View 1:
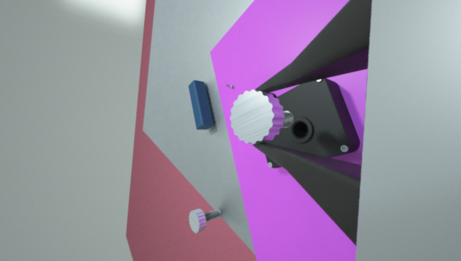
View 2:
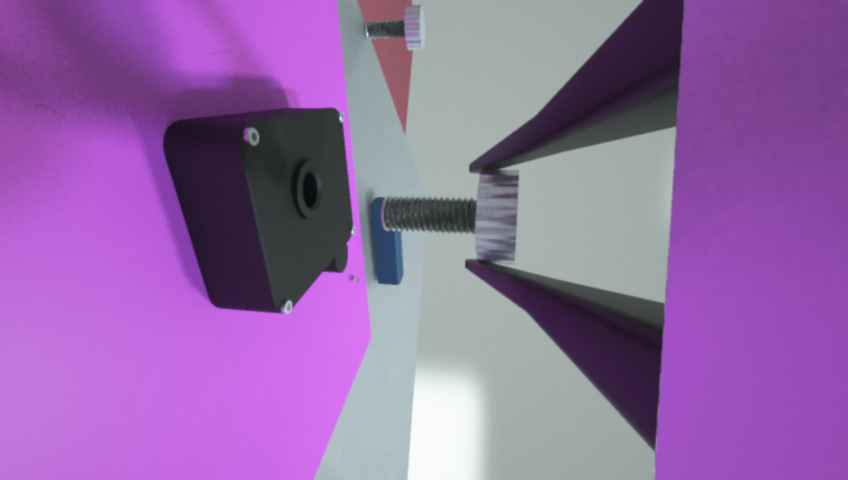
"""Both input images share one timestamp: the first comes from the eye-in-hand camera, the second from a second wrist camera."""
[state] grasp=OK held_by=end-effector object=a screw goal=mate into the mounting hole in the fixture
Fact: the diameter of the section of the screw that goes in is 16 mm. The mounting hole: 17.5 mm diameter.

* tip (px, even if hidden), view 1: (286, 119)
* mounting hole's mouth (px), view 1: (299, 129)
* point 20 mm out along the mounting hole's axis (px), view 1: (289, 129)
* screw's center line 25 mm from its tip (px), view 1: (272, 118)
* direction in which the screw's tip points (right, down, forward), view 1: [0.68, 0.00, 0.73]
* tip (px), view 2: (387, 213)
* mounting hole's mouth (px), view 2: (312, 189)
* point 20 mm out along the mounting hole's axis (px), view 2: (352, 190)
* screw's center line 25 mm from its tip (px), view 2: (441, 215)
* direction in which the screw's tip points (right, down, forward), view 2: [-0.96, -0.05, 0.26]
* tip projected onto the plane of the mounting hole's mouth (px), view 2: (304, 210)
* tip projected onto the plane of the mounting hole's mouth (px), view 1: (307, 120)

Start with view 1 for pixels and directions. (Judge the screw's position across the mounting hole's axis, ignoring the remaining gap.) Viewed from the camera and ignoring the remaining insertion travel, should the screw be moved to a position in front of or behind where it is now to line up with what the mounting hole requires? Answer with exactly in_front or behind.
behind

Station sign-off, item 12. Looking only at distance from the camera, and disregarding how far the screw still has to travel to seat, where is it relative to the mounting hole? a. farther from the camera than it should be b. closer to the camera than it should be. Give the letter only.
b

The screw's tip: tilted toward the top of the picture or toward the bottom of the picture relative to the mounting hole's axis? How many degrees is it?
0°

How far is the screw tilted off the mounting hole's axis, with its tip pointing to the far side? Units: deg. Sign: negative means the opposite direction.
7

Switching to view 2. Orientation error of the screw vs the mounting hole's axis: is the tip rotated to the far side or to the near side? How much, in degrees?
far side, 7°

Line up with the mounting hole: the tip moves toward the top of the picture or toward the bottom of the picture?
up
